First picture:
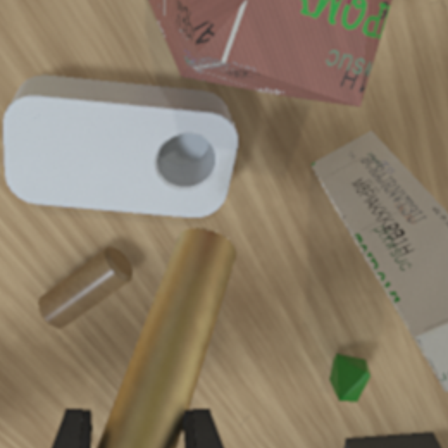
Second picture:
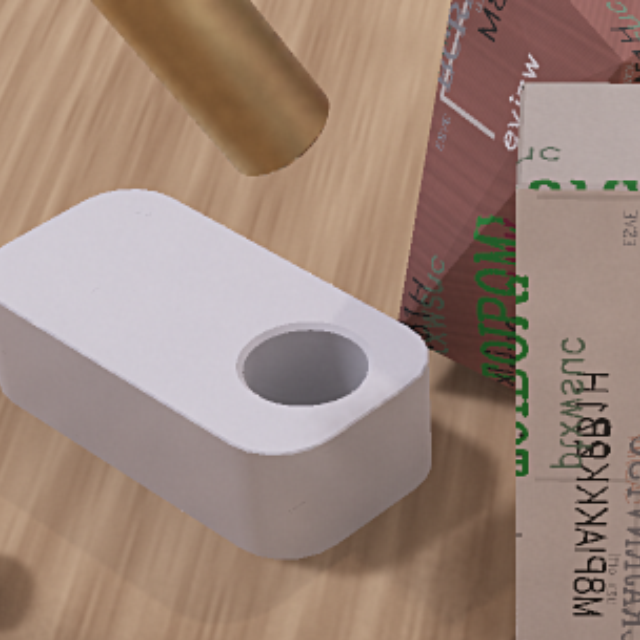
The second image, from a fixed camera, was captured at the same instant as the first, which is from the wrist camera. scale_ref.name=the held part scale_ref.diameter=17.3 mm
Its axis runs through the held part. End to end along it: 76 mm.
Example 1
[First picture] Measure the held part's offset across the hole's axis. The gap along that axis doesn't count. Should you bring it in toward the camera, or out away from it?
In toward the camera
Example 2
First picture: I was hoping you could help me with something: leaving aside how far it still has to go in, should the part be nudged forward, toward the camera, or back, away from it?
forward
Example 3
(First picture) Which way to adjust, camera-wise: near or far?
Near.
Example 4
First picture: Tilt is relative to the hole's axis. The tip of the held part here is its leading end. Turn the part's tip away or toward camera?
away
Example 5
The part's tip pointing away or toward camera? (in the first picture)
toward
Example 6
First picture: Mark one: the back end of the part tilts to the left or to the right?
left
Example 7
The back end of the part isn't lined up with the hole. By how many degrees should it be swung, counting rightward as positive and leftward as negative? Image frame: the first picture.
+25°
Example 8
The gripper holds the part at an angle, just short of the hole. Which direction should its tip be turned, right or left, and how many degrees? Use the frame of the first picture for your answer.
Left, 25 degrees
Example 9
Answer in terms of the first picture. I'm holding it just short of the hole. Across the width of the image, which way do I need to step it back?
To the left.
